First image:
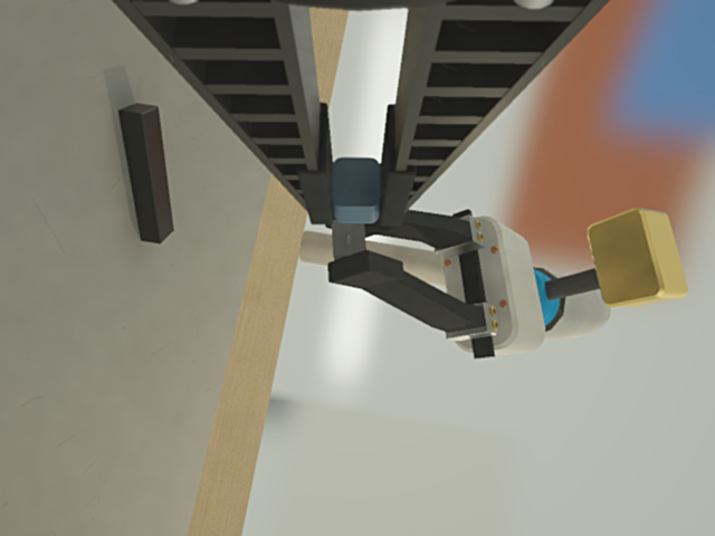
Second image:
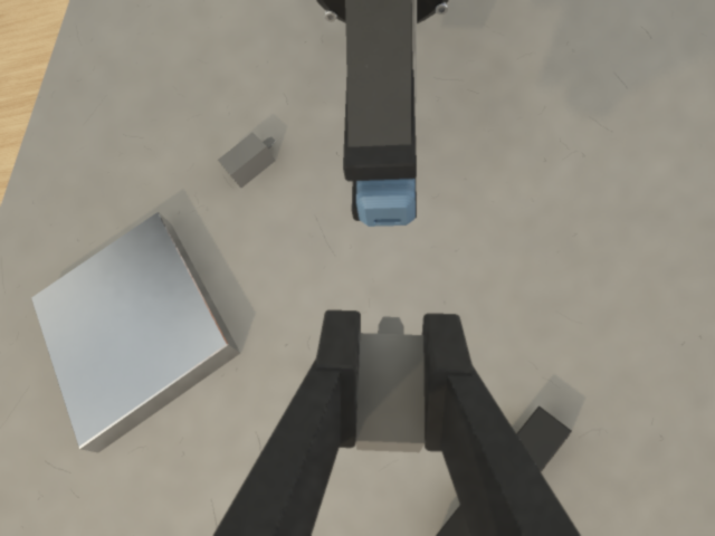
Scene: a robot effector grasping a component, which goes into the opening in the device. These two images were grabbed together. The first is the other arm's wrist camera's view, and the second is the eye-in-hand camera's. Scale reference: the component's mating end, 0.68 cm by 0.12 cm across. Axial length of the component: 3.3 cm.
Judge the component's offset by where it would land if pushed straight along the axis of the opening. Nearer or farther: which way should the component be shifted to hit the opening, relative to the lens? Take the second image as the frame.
Nearer
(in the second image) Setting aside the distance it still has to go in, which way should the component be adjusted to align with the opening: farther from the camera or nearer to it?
Nearer
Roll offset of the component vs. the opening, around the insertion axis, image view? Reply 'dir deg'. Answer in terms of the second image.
cw 4.9
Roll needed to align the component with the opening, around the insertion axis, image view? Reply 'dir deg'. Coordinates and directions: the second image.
ccw 4.9
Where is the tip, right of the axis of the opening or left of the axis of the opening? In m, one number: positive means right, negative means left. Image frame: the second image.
0.001
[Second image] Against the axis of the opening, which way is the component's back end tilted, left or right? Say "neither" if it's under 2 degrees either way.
neither
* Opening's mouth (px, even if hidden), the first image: x=350, y=202
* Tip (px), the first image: x=348, y=230
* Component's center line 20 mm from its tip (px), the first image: x=349, y=246
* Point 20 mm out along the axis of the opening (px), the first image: x=351, y=224
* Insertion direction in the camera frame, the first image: [-0.01, -0.27, -0.96]
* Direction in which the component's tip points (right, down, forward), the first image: [-0.01, -0.29, -0.96]
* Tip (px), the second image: x=391, y=317
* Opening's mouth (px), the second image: x=387, y=221
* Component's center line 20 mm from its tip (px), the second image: x=389, y=391
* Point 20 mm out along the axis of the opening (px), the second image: x=387, y=284
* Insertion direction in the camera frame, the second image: [0.02, -0.89, 0.45]
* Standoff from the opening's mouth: 0.029 m
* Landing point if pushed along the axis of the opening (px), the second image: x=390, y=224
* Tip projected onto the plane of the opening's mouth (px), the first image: x=345, y=200
